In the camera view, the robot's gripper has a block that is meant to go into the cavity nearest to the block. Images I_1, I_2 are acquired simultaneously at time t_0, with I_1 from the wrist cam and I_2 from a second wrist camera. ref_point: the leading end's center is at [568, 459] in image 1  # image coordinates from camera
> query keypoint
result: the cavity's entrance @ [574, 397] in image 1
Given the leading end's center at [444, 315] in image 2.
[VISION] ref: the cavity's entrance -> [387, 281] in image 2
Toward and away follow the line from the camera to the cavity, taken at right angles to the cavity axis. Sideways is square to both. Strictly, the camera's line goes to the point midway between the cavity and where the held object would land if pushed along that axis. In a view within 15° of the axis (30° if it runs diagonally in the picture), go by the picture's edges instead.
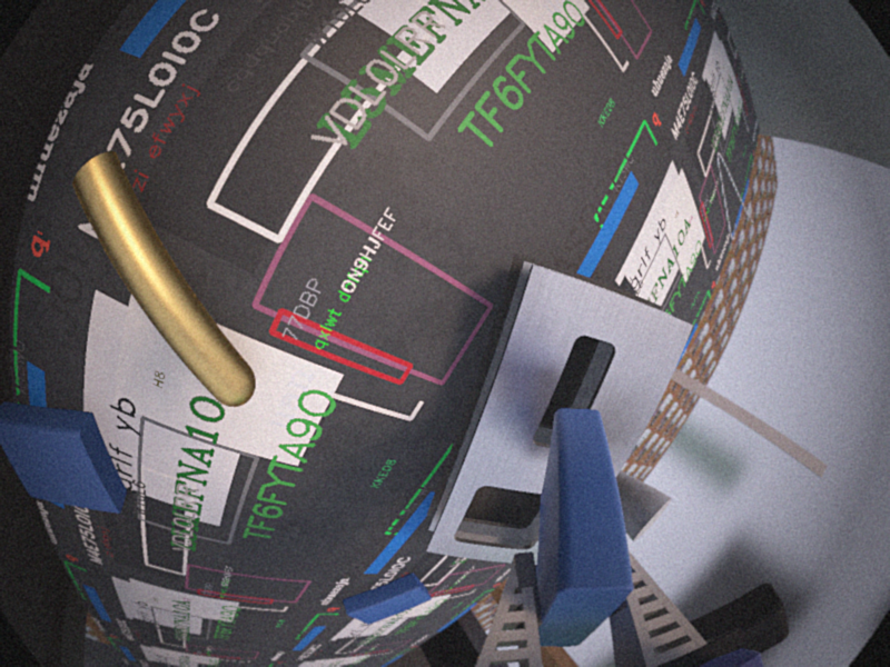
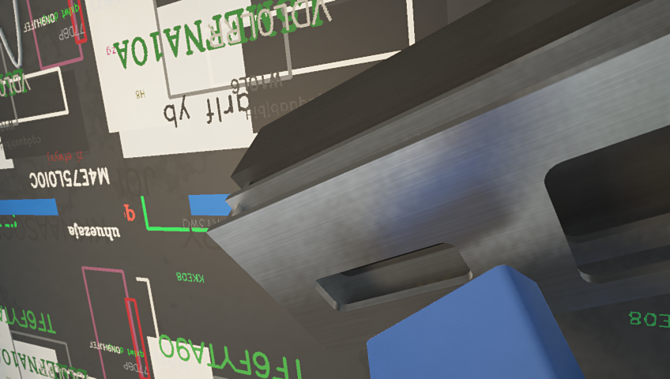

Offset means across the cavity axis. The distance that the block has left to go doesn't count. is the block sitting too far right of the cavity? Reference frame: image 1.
no
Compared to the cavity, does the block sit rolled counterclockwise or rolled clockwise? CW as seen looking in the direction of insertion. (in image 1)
Counterclockwise
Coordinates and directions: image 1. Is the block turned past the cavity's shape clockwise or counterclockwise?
counterclockwise
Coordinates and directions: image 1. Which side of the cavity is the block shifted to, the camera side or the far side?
The far side, 14.4 mm.
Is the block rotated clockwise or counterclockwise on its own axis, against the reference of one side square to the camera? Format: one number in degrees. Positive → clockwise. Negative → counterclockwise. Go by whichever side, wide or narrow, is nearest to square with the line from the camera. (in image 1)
13
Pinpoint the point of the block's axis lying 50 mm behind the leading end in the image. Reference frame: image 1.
[572, 558]
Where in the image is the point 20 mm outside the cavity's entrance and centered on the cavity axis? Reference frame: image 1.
[588, 420]
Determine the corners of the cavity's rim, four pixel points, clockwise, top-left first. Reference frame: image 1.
[577, 332], [618, 345], [569, 451], [529, 444]
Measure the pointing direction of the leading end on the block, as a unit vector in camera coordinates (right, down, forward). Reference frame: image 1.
[0.24, -0.36, 0.90]
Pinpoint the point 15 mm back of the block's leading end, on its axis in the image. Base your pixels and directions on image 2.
[458, 364]
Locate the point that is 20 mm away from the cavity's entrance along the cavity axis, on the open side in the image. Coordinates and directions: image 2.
[385, 328]
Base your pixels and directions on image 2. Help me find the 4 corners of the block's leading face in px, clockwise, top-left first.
[364, 341], [502, 262], [537, 284], [401, 354]
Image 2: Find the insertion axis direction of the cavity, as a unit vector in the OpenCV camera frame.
[0.16, -0.61, 0.78]
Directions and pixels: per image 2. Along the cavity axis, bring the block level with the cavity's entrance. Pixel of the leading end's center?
[440, 266]
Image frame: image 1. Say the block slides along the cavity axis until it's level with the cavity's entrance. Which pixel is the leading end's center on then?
[557, 434]
